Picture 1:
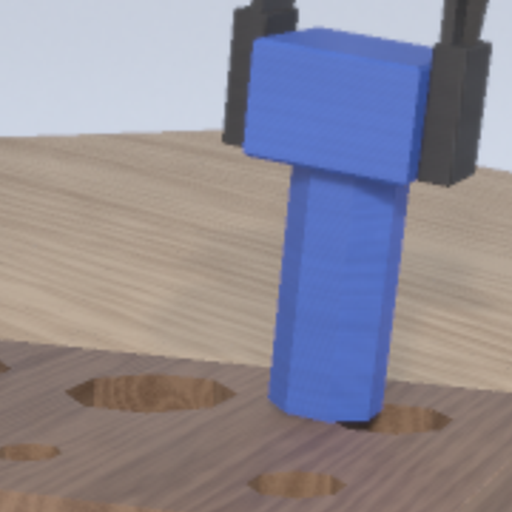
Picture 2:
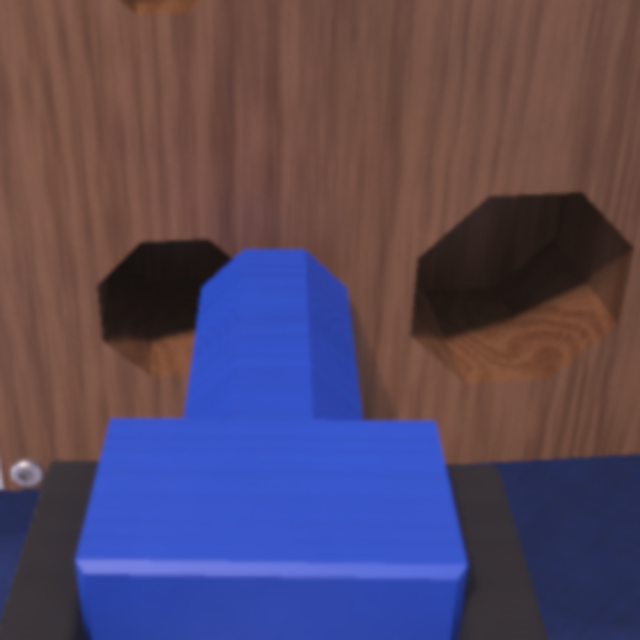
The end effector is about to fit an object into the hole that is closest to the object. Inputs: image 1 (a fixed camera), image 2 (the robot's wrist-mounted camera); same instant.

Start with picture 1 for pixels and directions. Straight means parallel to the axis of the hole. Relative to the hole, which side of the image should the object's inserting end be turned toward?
Right

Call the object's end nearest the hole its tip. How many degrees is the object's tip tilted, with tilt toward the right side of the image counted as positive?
-5°

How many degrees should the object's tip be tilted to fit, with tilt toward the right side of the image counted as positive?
5°

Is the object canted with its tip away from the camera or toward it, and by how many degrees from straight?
Tip away from the camera, 4°

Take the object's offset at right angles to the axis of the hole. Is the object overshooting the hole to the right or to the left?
left

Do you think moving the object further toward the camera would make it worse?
No

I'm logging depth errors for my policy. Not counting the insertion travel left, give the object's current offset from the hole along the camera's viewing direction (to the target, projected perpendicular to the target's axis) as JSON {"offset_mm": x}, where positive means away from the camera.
{"offset_mm": 6.5}
